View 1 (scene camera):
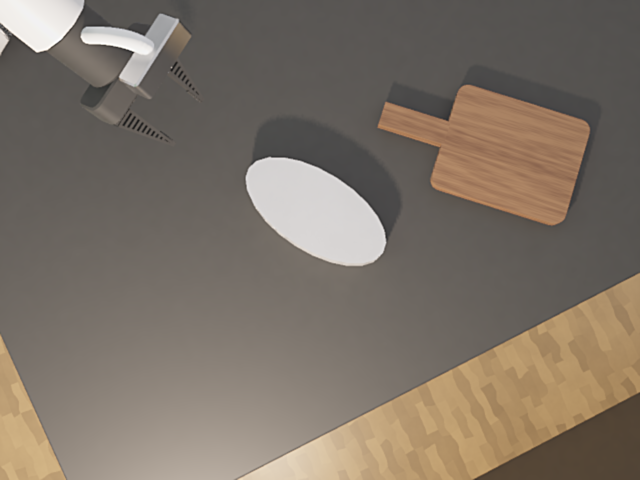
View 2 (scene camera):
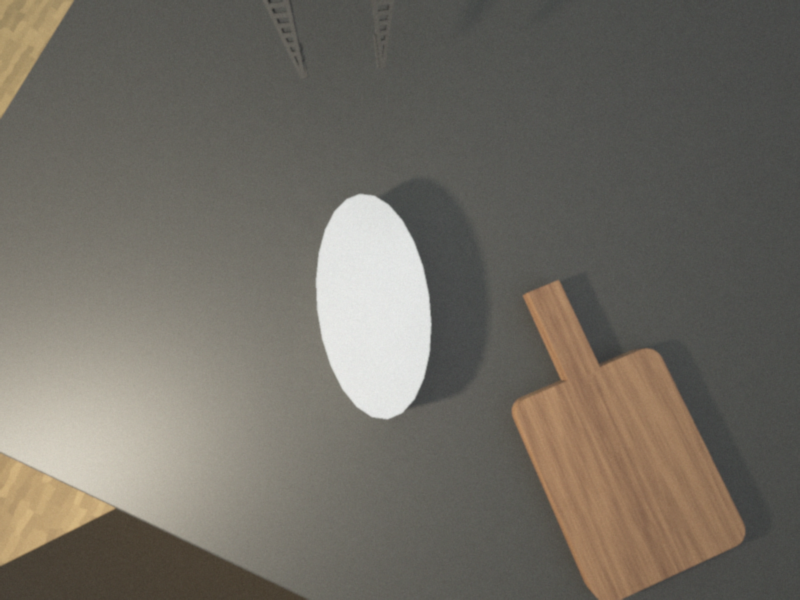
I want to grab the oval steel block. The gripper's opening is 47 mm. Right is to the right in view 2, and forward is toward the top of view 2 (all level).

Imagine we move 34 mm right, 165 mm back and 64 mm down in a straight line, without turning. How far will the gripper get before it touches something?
About 122 mm
